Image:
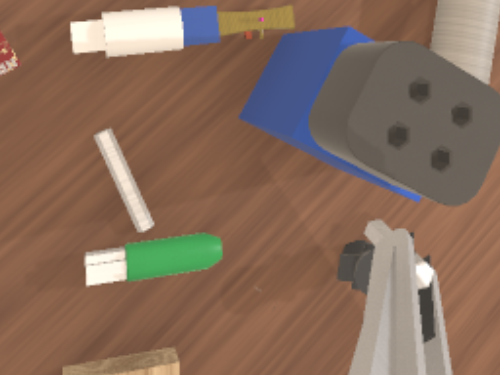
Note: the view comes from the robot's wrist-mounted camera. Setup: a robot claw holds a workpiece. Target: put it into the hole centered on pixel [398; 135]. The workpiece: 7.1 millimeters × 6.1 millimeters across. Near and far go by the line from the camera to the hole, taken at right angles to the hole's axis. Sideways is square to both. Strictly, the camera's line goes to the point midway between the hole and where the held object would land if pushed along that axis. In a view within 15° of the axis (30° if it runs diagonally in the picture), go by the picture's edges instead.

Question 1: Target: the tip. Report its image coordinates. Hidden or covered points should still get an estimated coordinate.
[375, 230]
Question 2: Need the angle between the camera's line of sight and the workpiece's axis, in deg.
19
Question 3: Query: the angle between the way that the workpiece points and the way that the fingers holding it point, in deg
22
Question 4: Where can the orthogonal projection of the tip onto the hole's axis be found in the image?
[400, 136]
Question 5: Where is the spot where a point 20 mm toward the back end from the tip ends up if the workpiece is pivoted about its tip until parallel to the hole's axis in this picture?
[403, 246]
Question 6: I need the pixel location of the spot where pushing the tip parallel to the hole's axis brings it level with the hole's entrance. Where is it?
[373, 229]
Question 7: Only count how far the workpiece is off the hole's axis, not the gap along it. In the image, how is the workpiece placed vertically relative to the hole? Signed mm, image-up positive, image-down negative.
-28.1 mm
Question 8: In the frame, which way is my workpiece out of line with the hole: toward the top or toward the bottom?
bottom
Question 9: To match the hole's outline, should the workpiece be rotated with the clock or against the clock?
against
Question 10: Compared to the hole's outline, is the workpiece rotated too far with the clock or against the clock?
with
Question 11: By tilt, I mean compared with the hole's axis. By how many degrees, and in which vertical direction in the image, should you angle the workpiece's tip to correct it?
4° down
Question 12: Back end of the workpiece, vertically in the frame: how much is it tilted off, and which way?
4°, down
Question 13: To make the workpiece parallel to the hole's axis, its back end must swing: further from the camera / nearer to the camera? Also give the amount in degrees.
7° further
